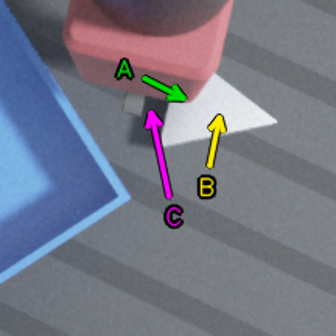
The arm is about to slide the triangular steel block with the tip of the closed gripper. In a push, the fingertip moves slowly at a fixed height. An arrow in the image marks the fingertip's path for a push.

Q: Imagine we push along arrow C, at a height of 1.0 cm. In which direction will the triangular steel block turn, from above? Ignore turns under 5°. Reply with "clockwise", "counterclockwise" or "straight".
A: clockwise
